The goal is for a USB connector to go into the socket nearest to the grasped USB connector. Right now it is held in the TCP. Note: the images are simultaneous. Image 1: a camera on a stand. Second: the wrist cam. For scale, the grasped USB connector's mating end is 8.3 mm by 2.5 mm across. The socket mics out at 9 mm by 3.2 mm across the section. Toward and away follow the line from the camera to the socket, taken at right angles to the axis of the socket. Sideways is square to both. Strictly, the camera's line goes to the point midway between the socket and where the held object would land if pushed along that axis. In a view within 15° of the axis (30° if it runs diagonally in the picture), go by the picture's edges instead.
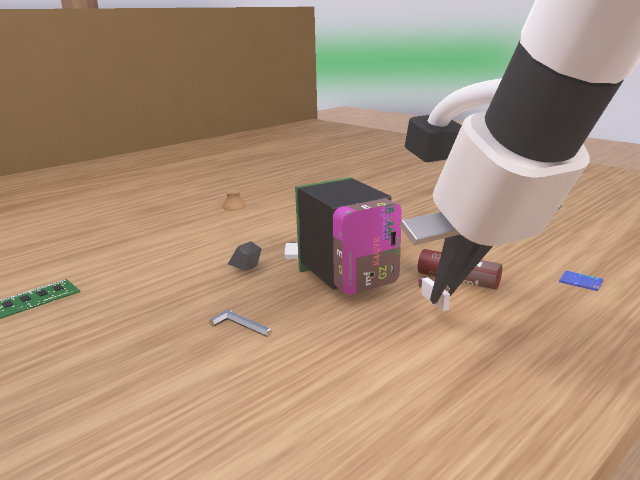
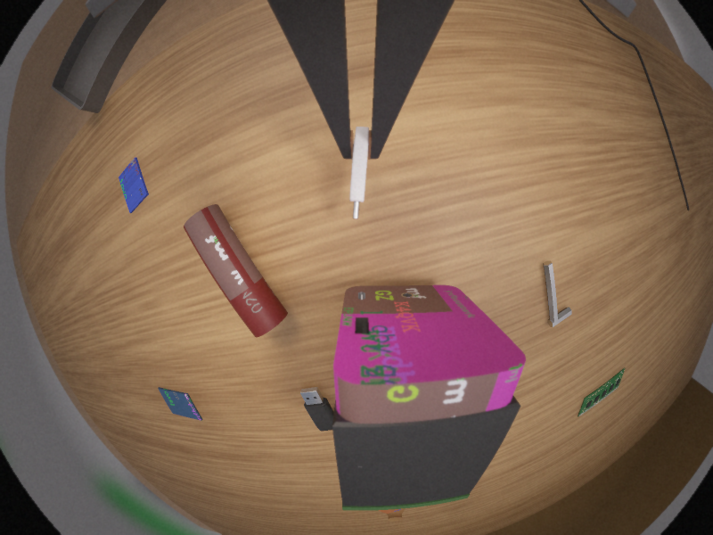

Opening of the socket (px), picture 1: [392, 269]
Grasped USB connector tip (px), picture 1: [419, 282]
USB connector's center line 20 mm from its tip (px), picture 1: [433, 292]
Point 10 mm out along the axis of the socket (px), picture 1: [399, 273]
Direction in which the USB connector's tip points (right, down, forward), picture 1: [-0.39, -0.35, 0.85]
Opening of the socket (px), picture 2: [361, 295]
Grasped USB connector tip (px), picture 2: [355, 218]
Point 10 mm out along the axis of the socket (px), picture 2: [361, 274]
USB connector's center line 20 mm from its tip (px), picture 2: [359, 169]
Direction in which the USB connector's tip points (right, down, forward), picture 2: [-0.08, 0.97, 0.22]
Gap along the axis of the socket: 34.4 mm
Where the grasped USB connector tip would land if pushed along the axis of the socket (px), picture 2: [356, 297]
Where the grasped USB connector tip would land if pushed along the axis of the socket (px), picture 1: [394, 266]
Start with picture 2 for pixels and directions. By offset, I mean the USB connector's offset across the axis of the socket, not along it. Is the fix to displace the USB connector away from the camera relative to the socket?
Yes
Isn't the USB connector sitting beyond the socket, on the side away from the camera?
No
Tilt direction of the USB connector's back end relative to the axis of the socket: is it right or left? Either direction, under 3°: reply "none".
Right
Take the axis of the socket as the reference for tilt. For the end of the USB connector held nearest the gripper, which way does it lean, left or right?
right
